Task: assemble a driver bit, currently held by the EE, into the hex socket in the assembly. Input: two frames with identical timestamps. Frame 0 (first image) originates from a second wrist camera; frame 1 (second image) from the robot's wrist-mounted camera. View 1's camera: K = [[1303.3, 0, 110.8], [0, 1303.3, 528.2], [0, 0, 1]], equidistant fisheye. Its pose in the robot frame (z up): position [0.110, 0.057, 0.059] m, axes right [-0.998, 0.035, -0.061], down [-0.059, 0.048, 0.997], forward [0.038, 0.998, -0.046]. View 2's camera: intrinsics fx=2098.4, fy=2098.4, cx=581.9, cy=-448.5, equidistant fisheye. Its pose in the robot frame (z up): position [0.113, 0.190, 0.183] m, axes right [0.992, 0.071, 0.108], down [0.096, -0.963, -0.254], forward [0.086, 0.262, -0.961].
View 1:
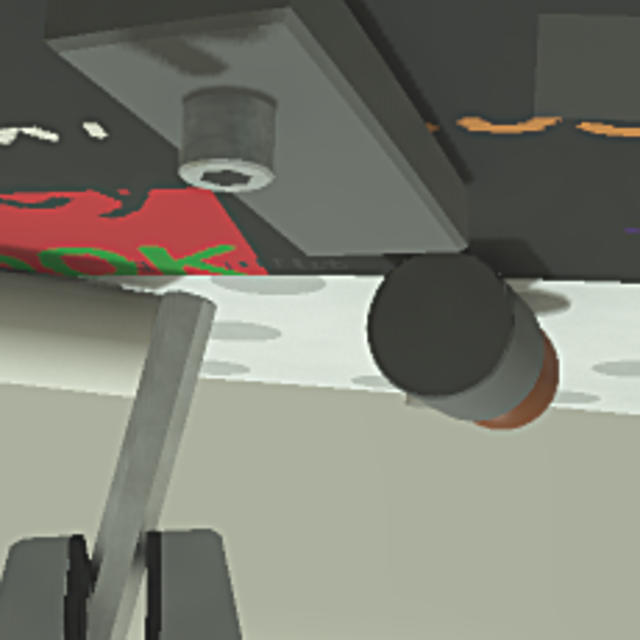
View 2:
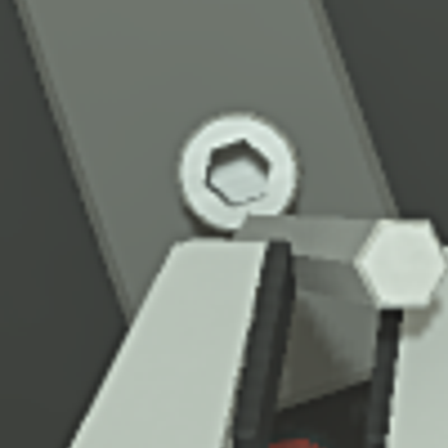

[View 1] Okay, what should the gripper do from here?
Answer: Swing the driver bit's rear end 12° right and 4° to the near side, pivoting on its leading end. Turn it 22° counterclockwise, as seen from its rear end. Move the driver bit 0.28 cm right and 0.45 cm to the far side. Then guide it straight in.
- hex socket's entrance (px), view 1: (226, 178)
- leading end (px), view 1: (191, 296)
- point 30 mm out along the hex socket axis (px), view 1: (211, 473)
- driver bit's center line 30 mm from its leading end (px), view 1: (107, 600)
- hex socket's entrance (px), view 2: (237, 173)
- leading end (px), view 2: (263, 246)
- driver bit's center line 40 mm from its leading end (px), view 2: (393, 263)
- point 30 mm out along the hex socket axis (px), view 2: (212, 191)
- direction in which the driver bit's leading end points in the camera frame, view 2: [-0.32, 0.29, 0.90]
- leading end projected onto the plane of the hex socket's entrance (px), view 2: (271, 233)
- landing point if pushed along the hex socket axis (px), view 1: (198, 162)

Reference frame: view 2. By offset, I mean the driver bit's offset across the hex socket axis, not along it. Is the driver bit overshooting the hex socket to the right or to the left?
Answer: right

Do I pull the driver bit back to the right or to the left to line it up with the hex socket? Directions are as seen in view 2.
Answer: left
